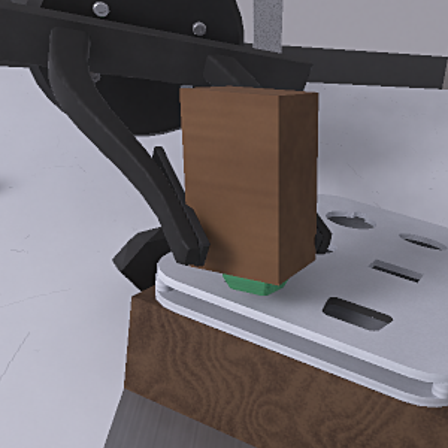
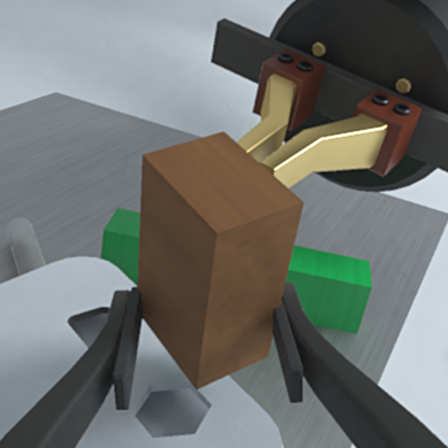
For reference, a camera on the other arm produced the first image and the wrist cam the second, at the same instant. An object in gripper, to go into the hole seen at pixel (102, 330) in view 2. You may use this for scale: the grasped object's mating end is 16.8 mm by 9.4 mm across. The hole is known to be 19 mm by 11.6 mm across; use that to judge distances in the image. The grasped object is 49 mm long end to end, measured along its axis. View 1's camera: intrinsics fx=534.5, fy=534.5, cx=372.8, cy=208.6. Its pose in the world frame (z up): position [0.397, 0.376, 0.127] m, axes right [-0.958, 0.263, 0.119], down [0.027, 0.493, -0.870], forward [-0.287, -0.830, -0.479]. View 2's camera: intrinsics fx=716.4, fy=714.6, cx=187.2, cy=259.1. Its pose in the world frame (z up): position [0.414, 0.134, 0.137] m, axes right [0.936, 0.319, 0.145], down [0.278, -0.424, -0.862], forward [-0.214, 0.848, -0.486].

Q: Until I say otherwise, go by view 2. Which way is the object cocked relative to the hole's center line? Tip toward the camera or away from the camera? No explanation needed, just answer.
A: Away
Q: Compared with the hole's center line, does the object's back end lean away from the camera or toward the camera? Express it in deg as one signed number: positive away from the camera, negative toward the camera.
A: -6
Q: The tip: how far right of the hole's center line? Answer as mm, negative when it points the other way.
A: 21.9
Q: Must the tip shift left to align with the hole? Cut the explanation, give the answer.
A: Yes
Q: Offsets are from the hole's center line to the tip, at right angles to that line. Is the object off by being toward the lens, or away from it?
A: Toward the lens, 15.9 mm.
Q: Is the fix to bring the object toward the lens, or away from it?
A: Away from the lens, 15.9 mm.
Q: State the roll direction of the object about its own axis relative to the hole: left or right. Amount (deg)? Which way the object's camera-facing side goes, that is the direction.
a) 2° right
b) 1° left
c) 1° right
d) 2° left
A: d
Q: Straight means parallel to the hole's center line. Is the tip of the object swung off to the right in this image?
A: No.
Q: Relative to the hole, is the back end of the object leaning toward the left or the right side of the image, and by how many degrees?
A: Toward the right side, 6 degrees
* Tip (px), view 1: [254, 286]
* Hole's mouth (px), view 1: [355, 314]
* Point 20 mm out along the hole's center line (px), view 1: [370, 244]
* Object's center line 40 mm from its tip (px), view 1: [252, 129]
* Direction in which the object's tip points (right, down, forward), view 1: [-0.04, 0.96, 0.27]
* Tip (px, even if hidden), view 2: [198, 352]
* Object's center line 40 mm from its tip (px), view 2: [215, 216]
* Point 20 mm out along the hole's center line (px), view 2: [91, 266]
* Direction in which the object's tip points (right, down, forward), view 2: [-0.07, 0.73, 0.68]
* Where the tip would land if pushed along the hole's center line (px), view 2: [199, 365]
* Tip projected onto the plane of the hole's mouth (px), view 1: [252, 301]
